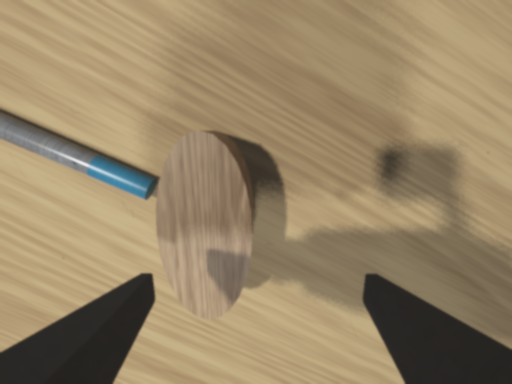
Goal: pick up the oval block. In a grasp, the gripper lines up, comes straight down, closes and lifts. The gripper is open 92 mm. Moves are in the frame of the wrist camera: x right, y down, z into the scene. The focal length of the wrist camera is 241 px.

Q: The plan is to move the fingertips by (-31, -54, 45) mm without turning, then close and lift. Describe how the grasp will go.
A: It's held firmly, and lifts cleanly.

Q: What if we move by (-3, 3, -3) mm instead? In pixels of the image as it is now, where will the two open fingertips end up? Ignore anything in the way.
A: (144, 296) and (360, 297)

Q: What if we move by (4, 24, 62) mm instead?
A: (197, 285) and (330, 285)
